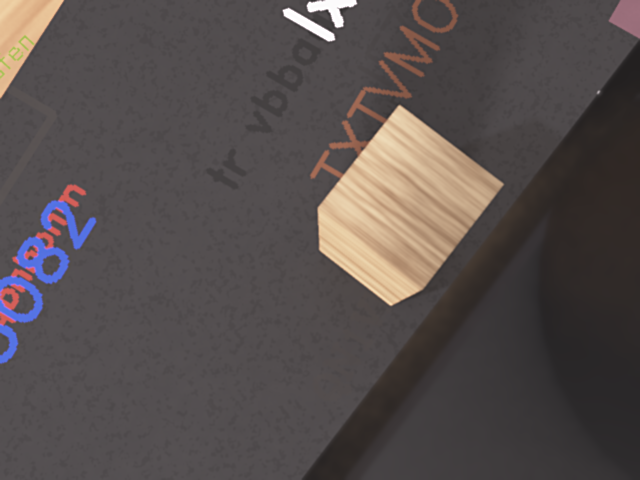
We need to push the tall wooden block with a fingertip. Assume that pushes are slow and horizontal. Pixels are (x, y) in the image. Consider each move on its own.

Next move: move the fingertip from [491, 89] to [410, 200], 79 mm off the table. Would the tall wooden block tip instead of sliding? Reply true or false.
true

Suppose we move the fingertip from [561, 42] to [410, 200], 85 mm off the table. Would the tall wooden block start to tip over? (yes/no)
yes
